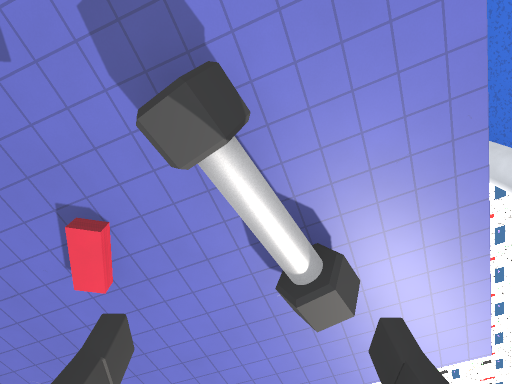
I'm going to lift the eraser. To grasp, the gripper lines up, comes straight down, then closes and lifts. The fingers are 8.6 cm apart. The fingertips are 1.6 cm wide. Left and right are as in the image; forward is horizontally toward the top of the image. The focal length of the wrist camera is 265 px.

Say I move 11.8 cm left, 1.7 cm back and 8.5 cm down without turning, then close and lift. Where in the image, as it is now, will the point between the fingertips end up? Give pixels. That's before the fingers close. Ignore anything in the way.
(74, 236)

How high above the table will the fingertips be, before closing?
0.9 cm

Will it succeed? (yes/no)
yes

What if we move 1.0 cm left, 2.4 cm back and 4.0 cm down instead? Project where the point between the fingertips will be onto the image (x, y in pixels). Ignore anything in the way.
(234, 295)
